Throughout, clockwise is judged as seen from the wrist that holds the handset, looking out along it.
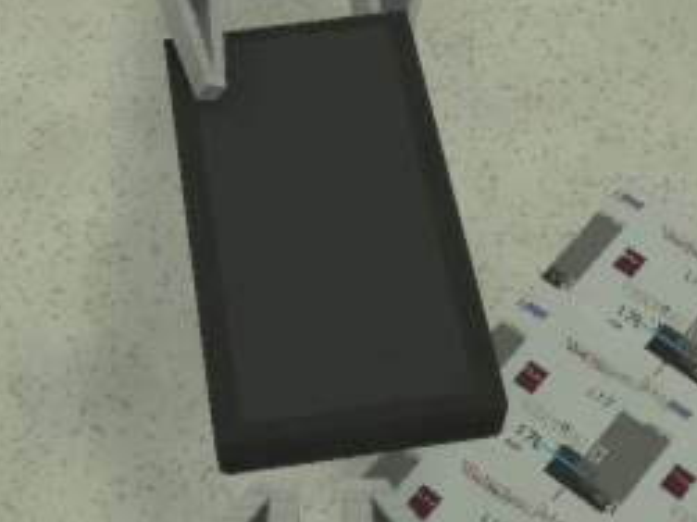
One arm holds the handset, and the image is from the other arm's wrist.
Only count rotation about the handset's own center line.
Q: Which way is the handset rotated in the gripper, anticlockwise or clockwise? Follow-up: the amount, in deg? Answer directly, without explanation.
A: 26 degrees clockwise
